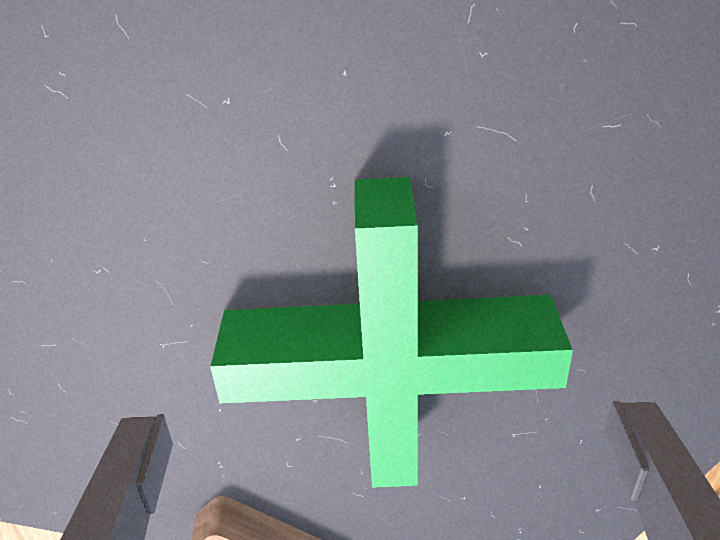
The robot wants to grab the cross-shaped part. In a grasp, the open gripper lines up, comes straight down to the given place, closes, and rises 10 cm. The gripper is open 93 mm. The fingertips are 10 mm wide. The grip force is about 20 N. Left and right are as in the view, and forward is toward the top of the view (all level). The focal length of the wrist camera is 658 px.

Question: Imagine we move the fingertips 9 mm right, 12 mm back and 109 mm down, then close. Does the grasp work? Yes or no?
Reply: Yes
